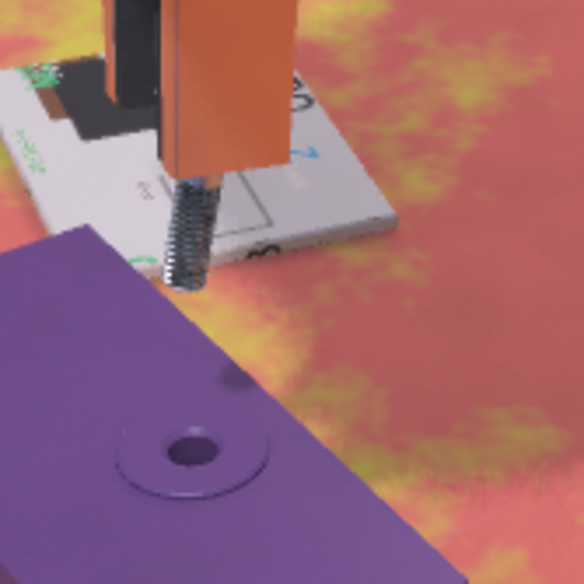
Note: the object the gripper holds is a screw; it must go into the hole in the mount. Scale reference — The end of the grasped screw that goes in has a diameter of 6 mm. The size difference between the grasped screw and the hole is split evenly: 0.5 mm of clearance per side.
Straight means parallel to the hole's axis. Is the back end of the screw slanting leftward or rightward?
It slants rightward.

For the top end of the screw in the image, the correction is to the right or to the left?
left

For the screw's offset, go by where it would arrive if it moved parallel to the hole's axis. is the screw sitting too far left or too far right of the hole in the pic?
too far right

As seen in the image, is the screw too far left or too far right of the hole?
Too far right

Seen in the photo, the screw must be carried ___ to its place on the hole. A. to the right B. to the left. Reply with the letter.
B

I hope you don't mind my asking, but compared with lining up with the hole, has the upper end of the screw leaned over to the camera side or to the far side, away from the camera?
Far side
